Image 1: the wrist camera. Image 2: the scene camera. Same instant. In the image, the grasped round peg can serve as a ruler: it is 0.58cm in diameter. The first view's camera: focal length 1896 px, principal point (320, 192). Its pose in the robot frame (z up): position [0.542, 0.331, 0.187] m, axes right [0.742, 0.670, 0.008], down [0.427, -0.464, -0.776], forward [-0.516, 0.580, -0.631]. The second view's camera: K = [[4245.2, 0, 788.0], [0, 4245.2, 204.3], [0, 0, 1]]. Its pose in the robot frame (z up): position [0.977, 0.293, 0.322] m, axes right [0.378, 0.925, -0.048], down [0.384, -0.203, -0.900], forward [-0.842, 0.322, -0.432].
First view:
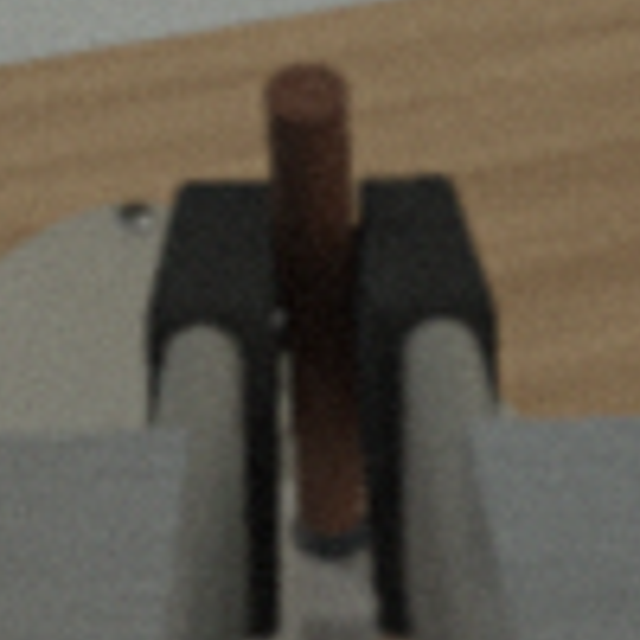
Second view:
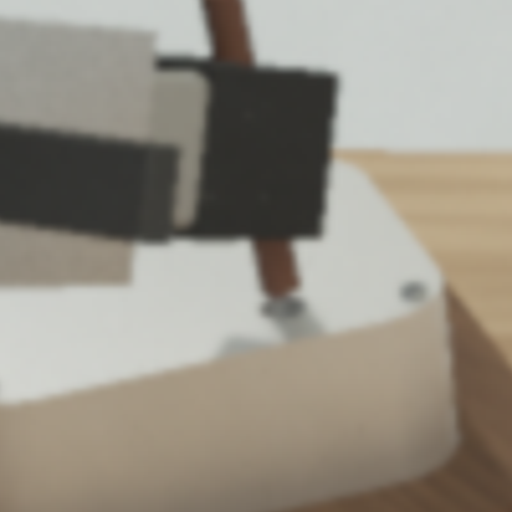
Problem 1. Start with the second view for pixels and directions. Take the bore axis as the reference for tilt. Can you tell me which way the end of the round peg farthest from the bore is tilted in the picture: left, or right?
Left
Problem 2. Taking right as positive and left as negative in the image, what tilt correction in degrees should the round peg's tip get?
-5°
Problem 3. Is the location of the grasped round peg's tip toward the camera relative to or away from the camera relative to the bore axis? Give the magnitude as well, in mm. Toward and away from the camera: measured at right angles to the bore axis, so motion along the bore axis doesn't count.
0.1 mm away
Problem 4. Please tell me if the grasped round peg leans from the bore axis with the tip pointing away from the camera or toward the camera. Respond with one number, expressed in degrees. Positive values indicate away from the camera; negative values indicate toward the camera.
2
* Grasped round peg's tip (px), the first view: (329, 506)
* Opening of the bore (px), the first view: (329, 530)
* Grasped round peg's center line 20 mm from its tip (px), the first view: (320, 345)
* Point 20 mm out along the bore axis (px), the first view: (332, 359)
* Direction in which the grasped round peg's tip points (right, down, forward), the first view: [0.04, 0.73, 0.69]
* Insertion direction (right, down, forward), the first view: [-0.01, 0.78, 0.63]
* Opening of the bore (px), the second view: (283, 307)
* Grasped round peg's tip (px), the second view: (281, 287)
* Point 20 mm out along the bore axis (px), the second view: (268, 174)
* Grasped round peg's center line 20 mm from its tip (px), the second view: (254, 158)
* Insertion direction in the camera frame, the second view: [0.05, 0.90, 0.43]
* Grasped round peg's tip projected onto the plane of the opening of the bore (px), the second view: (283, 307)
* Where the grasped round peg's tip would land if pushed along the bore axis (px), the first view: (328, 529)
